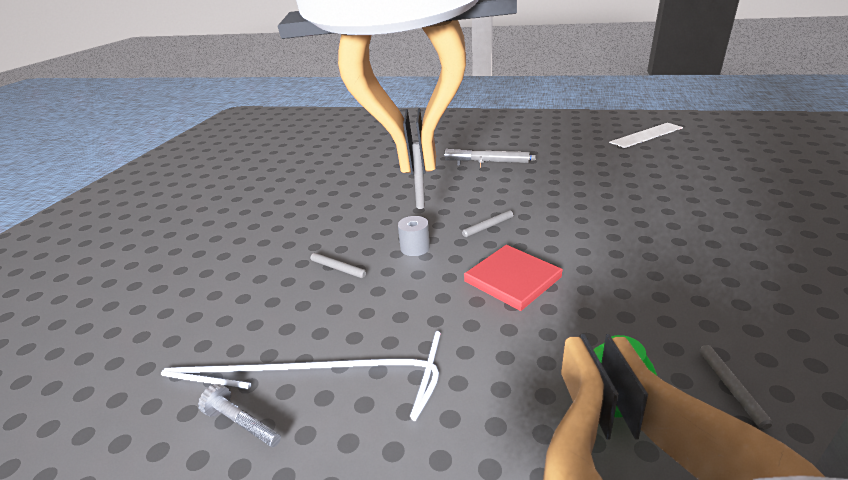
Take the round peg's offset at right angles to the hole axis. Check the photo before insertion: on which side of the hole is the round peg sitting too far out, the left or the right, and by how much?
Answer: The right, 5.1 mm
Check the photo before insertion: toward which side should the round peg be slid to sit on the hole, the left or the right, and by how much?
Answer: The left, 5.1 mm
